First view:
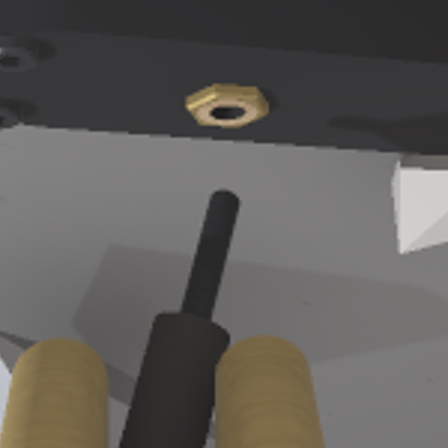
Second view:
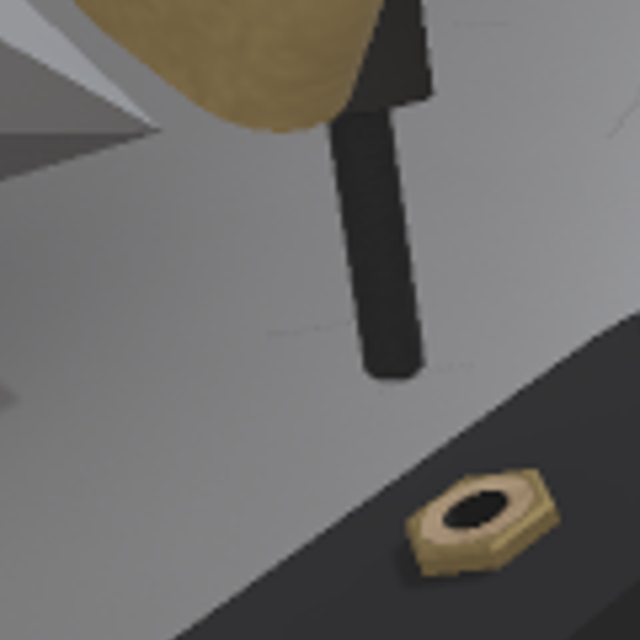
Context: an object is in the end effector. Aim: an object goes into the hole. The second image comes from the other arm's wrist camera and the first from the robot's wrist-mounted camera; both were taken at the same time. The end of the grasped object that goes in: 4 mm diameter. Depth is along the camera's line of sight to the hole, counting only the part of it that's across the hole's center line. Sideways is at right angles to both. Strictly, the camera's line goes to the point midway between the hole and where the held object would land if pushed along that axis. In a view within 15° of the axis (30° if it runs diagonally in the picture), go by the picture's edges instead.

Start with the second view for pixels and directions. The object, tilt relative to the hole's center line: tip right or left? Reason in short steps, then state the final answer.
Tip at (396, 375)
10 mm back along its center line: (374, 225)
If it were straight, that would be at (336, 240)
The difference has a component of 41.0 px right
At about 16.06 px/mm, that's 41.0 / 16.06 = 2.6 mm
Its rear end leans asin(2.6 / 10) = 15° that way, so its tip points left
Answer: left
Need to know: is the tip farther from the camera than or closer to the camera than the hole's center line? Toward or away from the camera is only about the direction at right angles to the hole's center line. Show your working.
The second view: tip at (396, 375), hole at (476, 510)
The first view: tip at (226, 195), hole at (227, 112)
Let g be the gap along the axis, d the offset away from the second view's camera, and s the offset to the right in the second view
s ≈ -1.3 mm
In the second view it looks 10.1 mm out along the axis: 0.89 g + 0.47 d = 10.1
In the first view it looks -0.5 mm across the axis (right is positive): -0.7 d - 0.72 s = -0.5
Solving: g = 10.3 mm, d = 2.1 mm
Answer: farther
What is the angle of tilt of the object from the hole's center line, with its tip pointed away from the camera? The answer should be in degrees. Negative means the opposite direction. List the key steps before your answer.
If it were straight, the object would be seen about 66° from end-on
It's seen about 73° from end-on
Its rear end leans 73 - 66 = 7° farther from the camera, so its tip points closer to the camera
Answer: -7
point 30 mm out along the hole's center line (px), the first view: (235, 346)
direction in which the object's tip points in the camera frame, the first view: [0.24, -0.76, 0.60]
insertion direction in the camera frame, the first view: [-0.02, -0.84, 0.54]
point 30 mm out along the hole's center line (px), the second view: (298, 100)
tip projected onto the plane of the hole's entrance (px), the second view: (453, 505)
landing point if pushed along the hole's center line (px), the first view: (224, 119)
